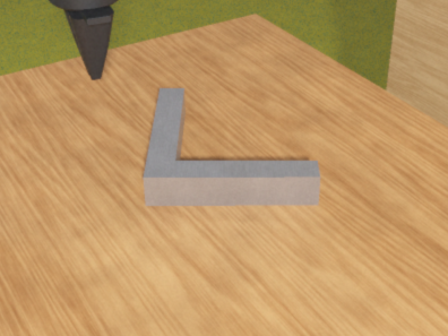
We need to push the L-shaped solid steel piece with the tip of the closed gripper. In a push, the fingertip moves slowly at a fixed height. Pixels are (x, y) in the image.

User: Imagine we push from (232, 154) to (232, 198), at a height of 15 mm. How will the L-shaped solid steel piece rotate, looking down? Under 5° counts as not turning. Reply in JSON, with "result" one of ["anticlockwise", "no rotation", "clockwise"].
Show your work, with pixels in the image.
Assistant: In the image, it goes mostly down.
The center of mass is at (199, 159).
The push's line passes right of the center of mass.
Pushing down, right of the center of mass, turns it clockwise.
Answer: {"result": "clockwise"}
